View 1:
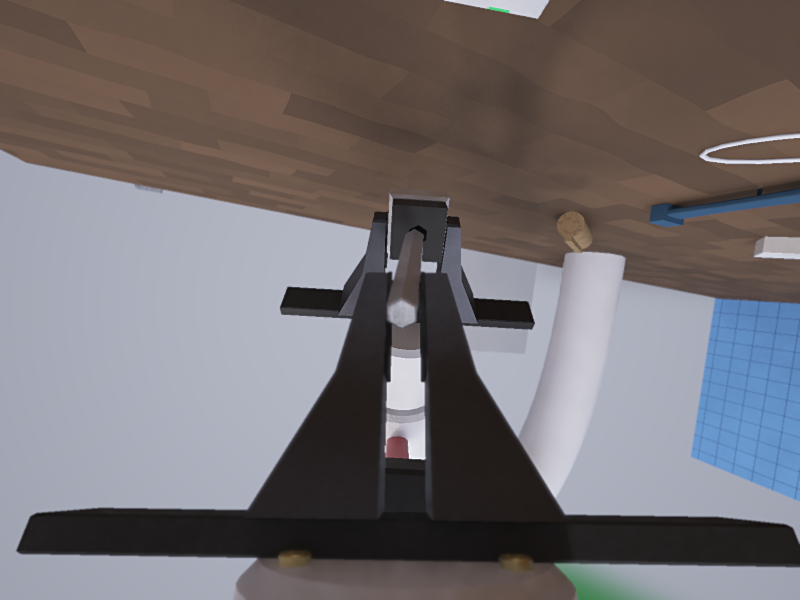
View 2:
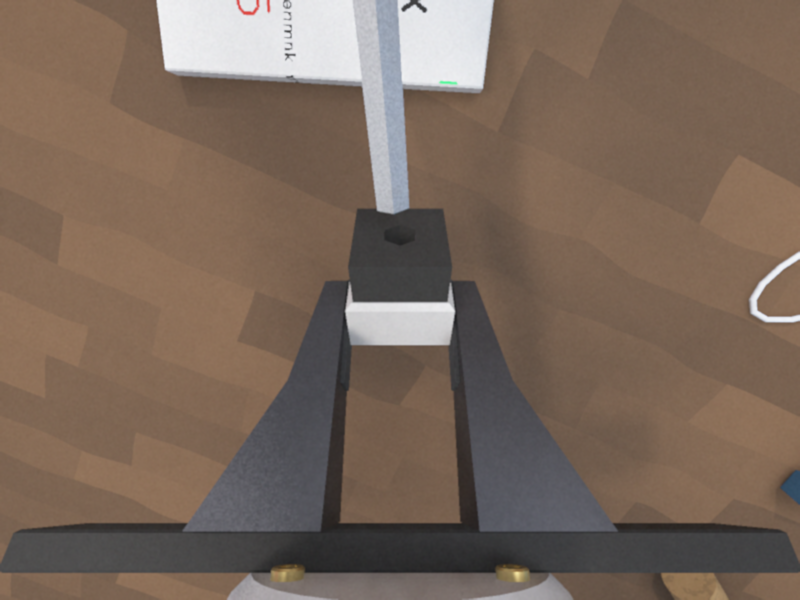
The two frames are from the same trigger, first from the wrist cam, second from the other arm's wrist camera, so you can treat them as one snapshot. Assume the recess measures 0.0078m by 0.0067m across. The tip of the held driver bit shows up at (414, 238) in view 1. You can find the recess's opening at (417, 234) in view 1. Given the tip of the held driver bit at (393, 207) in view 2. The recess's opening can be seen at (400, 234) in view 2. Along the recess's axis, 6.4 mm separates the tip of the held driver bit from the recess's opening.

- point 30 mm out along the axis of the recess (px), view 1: (420, 266)
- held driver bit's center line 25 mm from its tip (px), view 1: (410, 260)
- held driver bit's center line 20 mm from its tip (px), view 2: (383, 97)
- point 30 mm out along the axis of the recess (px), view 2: (400, 75)
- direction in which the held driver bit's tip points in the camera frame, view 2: [0.07, 0.75, 0.66]
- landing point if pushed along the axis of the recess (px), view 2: (393, 233)
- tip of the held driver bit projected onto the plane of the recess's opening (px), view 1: (414, 233)

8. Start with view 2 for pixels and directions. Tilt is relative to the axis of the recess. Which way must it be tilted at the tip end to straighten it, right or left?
left

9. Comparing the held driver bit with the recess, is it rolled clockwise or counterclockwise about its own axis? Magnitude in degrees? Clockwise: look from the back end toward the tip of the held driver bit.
4° counterclockwise

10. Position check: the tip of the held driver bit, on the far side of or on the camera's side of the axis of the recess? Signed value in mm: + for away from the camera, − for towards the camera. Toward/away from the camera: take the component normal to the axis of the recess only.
0.6

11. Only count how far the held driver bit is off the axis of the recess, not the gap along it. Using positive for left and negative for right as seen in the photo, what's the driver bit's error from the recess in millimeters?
+1.4 mm

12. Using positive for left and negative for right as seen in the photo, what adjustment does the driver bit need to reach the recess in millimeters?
-1.4 mm

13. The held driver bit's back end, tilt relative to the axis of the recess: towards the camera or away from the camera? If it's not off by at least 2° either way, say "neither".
away

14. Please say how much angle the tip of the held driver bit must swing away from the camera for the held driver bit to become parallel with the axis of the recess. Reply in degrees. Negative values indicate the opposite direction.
4

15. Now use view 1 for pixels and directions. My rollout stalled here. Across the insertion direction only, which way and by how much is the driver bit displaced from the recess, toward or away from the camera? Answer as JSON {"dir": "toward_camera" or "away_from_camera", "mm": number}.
{"dir": "toward_camera", "mm": 0.8}

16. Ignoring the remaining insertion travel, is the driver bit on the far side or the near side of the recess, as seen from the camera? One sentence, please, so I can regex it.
It is on the near side.
